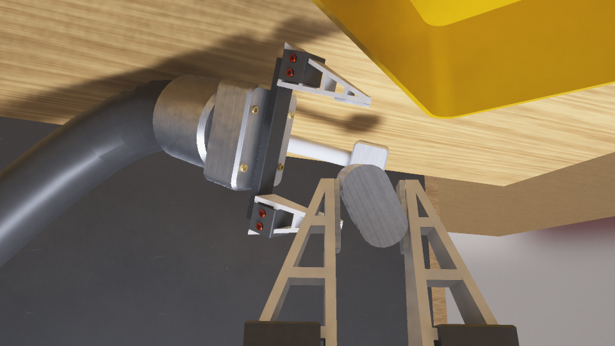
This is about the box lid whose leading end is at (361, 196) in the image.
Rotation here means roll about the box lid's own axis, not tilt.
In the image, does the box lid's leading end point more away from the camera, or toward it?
Away

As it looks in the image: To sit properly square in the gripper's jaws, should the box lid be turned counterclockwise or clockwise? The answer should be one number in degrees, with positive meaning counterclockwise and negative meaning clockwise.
-26
